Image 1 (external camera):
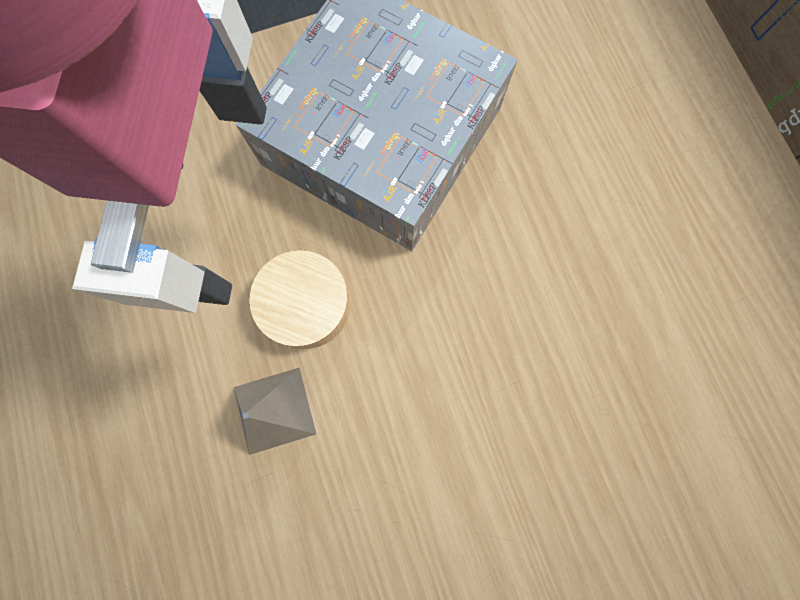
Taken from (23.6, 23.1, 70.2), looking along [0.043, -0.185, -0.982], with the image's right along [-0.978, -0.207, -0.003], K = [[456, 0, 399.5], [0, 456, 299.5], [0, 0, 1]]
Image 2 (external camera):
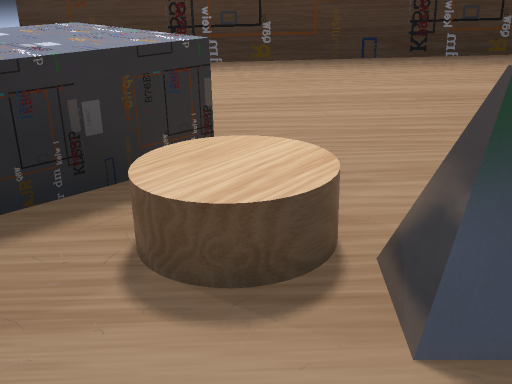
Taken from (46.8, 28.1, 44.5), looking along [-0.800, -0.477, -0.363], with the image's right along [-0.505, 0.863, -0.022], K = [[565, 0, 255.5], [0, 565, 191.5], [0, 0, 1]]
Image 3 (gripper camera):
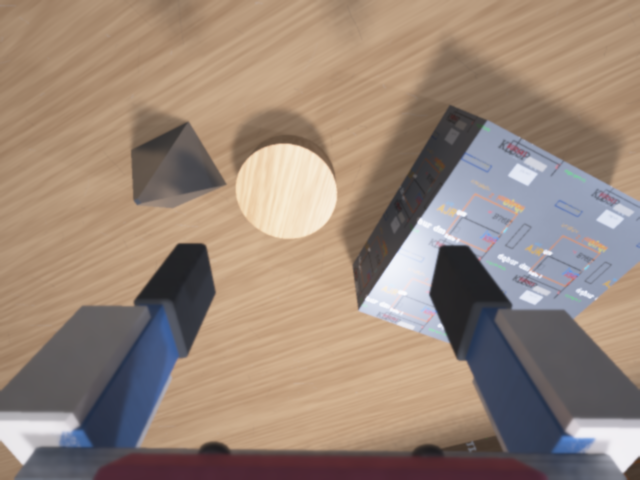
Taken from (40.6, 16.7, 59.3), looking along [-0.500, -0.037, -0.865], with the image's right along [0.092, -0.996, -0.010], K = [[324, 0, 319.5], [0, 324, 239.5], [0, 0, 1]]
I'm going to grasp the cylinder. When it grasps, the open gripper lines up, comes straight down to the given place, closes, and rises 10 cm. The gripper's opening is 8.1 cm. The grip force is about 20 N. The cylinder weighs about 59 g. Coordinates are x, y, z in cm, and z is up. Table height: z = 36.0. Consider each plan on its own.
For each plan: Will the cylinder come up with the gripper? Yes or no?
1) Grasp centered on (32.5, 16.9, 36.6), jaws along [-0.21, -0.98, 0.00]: No
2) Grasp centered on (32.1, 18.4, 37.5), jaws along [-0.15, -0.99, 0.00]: Yes
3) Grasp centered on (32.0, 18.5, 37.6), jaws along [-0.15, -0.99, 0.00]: Yes
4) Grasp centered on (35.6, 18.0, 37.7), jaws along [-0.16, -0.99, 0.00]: No
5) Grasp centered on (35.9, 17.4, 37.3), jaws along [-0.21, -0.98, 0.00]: No
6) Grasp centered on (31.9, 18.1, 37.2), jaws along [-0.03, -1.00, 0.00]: Yes
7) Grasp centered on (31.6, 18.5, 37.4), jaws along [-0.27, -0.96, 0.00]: Yes
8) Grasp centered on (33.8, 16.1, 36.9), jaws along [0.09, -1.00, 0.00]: No
